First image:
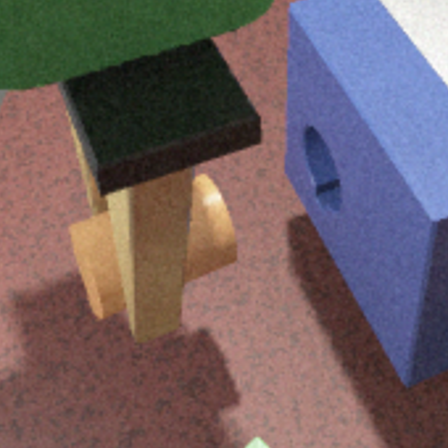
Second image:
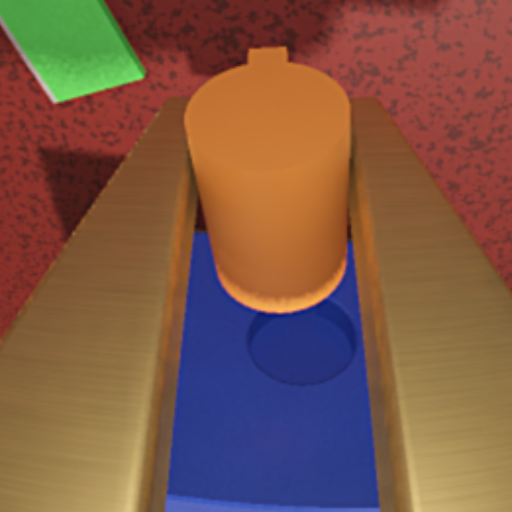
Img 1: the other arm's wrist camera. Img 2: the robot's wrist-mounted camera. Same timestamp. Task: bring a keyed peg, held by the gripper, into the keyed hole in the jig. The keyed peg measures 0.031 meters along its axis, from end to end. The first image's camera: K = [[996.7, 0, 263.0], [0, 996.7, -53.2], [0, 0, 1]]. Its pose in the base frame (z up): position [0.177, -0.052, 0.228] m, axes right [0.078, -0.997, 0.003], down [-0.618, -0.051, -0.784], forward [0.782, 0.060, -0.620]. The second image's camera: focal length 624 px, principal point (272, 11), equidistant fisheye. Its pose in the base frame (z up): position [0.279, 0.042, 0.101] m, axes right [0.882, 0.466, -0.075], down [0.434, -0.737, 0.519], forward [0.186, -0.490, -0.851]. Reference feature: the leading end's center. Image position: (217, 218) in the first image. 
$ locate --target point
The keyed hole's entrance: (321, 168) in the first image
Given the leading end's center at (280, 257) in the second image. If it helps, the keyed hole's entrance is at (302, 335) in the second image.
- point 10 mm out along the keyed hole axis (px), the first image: (282, 182)
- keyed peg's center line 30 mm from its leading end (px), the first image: (90, 270)
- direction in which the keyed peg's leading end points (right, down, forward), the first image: [0.89, -0.27, 0.36]
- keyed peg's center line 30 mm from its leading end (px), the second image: (267, 117)
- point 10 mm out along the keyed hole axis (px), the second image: (304, 310)
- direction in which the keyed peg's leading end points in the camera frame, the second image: [0.06, 0.85, 0.53]
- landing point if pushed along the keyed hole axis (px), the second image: (279, 339)
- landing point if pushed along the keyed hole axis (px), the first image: (329, 178)
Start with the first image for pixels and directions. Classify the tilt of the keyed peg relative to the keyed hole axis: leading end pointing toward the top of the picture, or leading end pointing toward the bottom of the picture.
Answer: up
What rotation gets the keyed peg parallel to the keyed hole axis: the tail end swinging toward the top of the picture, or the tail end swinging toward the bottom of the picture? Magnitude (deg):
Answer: up, 2.5 degrees
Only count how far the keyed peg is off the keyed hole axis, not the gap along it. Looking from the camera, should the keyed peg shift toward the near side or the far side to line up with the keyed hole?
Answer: Far side
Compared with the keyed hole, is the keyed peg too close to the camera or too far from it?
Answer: Too close
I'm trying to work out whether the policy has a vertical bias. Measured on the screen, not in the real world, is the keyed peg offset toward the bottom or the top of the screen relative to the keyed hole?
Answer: Bottom
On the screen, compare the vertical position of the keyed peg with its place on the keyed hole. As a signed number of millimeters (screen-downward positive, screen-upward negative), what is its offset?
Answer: +2.8 mm
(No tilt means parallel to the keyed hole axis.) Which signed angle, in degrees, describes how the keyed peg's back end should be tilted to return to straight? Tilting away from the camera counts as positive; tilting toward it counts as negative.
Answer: +2.6°
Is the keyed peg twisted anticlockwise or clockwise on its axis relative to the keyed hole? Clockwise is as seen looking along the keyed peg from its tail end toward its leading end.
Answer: anticlockwise
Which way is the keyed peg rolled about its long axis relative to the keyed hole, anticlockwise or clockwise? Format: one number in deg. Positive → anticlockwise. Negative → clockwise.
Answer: 4.3
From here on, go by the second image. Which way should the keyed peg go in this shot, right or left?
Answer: It should go right.
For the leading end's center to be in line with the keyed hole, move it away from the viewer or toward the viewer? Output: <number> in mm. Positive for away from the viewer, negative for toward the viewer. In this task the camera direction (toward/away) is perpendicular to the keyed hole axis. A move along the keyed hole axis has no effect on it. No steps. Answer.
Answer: 1.1
